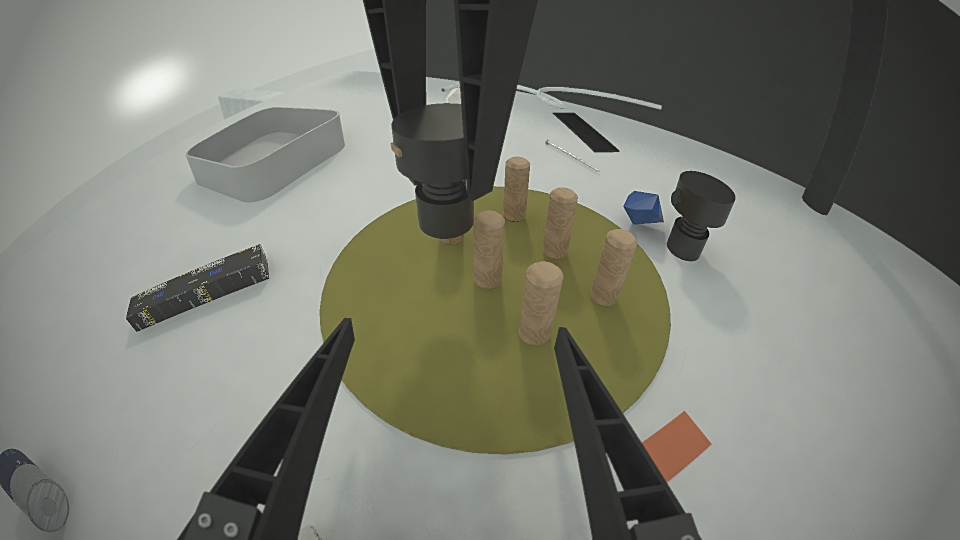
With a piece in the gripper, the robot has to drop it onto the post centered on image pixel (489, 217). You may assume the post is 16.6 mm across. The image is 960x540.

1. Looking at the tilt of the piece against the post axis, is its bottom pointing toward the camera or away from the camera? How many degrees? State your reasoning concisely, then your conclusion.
If it were straight, the piece would be seen about 55° from end-on
It's seen about 52° from end-on
Its upper end leans 55 - 52 = 3° toward the camera, so its bottom points away from the camera
Answer: 3° away

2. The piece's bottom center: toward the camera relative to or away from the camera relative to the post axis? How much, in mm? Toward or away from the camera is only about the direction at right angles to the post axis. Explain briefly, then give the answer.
Bottom at (446, 221), post at (489, 217)
Gap along the axis ≈ 0.7 mm
Pushed straight on, it lands at (446, 222)
Its miss has a component of 4.3 px toward the camera
Scale that way ≈ 1.13 px/mm
Offset = 4.3 / 1.13 = 3.8 mm
Answer: 3.8 mm toward
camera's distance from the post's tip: 19.2 cm
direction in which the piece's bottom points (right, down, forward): [-0.01, 0.70, 0.71]
